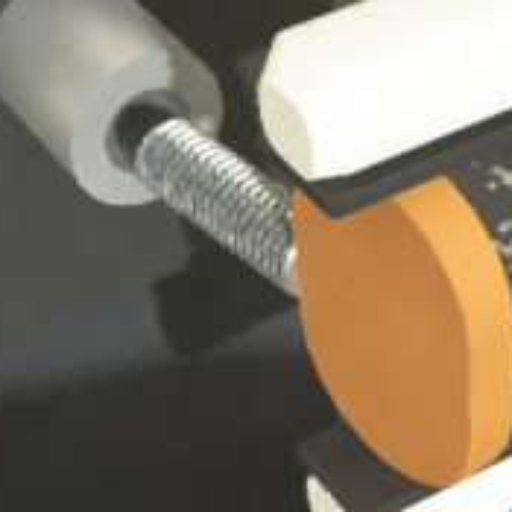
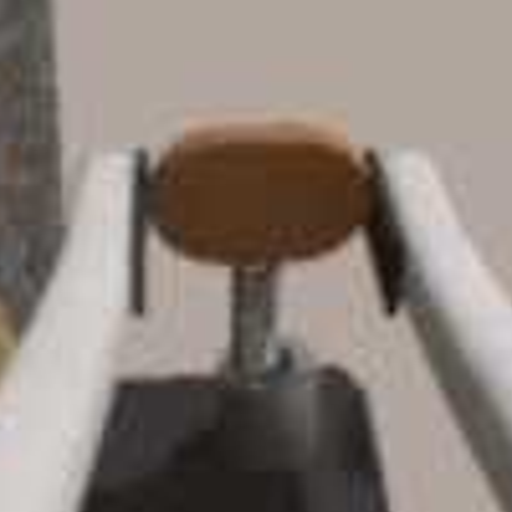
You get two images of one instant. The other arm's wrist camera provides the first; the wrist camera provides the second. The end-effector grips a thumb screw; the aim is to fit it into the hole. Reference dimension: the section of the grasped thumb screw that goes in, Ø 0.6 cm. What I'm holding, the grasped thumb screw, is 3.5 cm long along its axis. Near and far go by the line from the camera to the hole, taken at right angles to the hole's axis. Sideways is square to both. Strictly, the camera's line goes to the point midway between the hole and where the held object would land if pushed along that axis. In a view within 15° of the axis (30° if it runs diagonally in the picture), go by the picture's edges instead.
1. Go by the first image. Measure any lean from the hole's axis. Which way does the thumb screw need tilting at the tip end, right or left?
Right

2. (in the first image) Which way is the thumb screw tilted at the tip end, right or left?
Left

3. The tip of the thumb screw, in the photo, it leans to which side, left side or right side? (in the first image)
left

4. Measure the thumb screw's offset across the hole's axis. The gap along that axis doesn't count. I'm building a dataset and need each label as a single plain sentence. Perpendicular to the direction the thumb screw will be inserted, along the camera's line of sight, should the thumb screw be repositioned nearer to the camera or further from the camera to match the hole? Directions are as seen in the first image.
It should be repositioned nearer to the camera.

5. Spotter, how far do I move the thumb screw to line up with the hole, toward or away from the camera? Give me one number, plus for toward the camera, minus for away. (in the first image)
+1.9 mm
